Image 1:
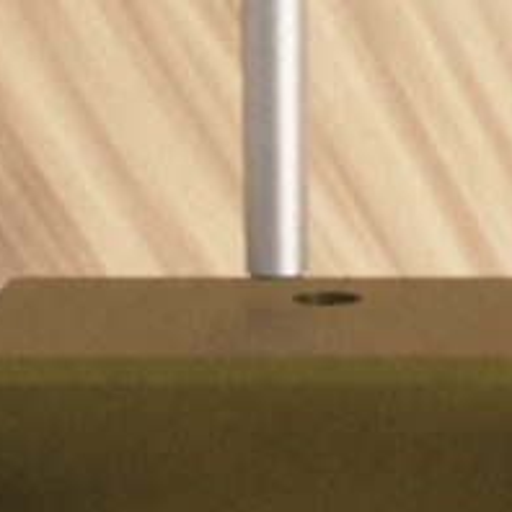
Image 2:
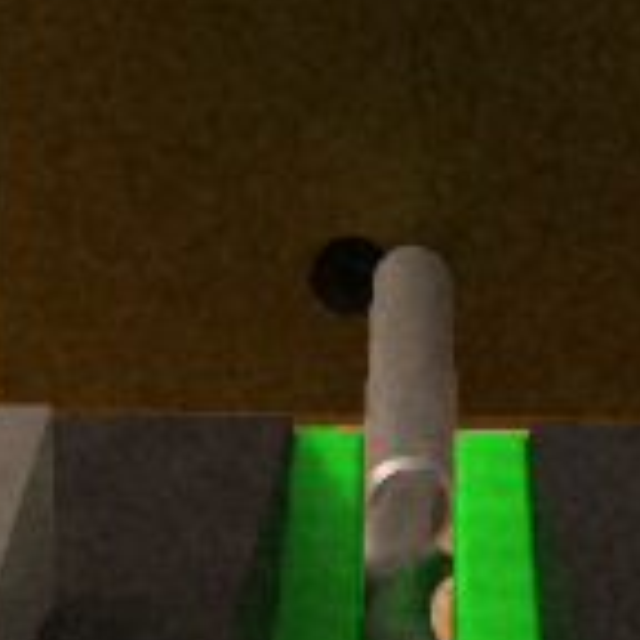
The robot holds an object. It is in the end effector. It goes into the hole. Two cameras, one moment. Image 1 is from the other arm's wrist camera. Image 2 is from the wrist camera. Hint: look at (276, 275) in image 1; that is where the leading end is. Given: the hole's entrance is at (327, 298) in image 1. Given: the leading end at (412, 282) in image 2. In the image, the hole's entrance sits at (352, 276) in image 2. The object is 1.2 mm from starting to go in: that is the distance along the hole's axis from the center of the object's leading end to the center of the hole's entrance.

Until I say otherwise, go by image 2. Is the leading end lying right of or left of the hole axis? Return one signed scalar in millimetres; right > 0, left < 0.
+2.5
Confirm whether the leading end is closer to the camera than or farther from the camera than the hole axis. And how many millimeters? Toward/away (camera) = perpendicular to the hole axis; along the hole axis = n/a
0.2 mm closer
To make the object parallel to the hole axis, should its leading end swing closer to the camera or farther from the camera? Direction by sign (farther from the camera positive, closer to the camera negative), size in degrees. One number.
-1
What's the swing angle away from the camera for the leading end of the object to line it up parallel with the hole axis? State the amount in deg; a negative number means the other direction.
-1
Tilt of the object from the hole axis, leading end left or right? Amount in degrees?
0°
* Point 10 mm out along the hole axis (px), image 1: (327, 93)
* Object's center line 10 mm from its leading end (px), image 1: (274, 68)
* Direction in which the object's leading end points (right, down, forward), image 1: [0.00, 0.92, 0.40]
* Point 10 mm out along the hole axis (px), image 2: (346, 351)
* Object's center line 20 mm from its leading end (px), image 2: (410, 437)
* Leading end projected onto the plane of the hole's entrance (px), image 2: (412, 273)
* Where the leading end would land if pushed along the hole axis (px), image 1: (276, 299)
